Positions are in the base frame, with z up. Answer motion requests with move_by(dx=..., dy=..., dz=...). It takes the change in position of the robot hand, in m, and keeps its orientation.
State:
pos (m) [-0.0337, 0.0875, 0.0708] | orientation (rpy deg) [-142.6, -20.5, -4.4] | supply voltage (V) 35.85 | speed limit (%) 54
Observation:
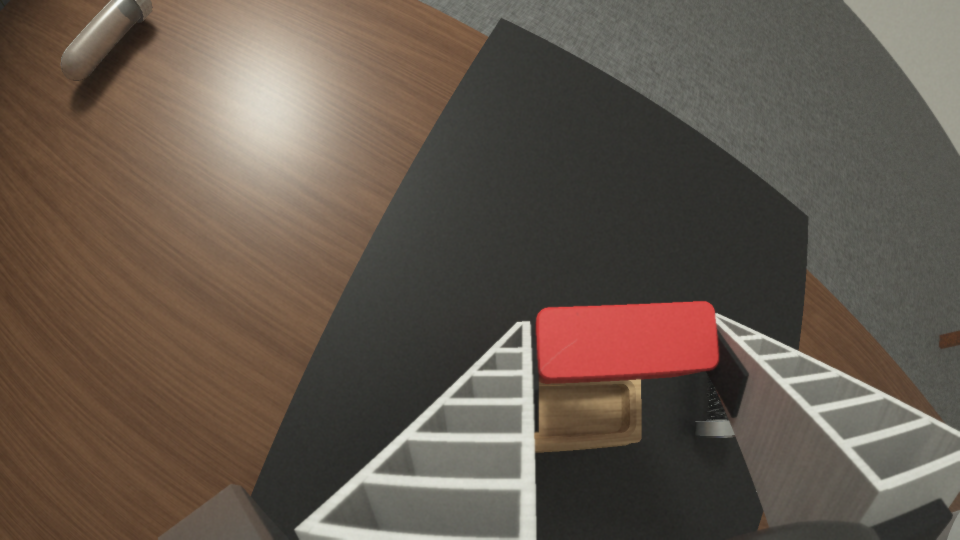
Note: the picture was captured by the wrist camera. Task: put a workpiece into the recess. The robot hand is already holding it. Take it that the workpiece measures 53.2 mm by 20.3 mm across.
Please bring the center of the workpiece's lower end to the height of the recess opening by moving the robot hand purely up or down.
move_by(dx=0.0000, dy=0.0000, dz=-0.0262)

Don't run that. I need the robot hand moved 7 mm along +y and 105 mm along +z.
move_by(dx=0.0000, dy=0.0070, dz=0.1050)
